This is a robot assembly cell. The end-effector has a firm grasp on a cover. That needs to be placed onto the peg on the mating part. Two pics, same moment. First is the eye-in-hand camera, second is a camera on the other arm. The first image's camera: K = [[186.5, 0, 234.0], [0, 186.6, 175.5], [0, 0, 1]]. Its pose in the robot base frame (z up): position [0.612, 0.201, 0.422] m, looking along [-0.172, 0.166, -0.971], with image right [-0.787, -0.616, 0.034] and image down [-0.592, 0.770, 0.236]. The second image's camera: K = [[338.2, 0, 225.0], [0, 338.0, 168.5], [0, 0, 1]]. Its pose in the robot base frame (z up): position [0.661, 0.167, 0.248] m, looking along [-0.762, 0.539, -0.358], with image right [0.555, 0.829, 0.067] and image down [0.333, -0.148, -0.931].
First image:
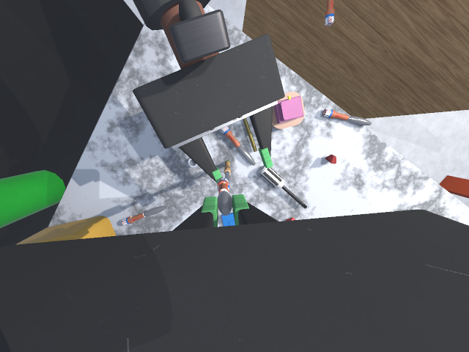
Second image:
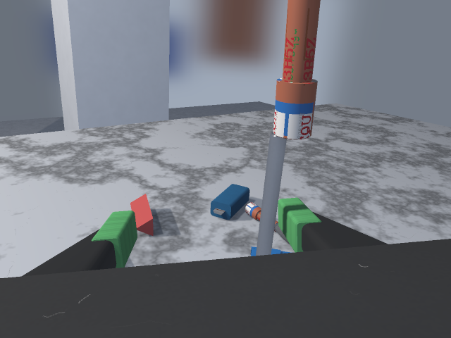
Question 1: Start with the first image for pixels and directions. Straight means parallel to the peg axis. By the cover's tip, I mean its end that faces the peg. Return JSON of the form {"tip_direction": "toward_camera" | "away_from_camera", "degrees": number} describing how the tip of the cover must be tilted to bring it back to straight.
{"tip_direction": "toward_camera", "degrees": 3.8}
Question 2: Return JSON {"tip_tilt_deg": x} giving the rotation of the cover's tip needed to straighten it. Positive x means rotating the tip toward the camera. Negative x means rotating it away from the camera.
{"tip_tilt_deg": 3.8}
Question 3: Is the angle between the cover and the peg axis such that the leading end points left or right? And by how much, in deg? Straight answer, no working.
Left, 2.3°
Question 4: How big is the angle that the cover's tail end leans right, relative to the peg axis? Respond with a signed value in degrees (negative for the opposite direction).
2.3
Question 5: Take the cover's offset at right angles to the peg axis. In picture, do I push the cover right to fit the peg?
Yes
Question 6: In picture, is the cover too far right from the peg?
No
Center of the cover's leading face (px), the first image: [223, 183]
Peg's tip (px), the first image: [227, 183]
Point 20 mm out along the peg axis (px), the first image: [227, 188]
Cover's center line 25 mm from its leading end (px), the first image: [223, 189]
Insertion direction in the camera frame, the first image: [-0.03, -0.24, 0.97]
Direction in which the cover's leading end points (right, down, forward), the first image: [-0.08, -0.17, 0.98]
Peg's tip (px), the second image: [278, 133]
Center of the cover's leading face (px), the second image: [292, 133]
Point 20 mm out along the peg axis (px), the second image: [286, 74]
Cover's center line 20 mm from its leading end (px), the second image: [297, 74]
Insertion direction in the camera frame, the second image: [-0.07, 0.93, 0.36]
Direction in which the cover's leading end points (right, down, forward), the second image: [0.00, 0.92, 0.40]
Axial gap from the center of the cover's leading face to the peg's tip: 1 mm
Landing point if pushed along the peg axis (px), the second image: [292, 135]
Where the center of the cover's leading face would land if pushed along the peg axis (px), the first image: [223, 183]
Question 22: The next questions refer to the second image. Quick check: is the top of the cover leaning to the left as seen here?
Yes.
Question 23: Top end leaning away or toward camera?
toward
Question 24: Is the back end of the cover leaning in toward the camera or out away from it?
toward
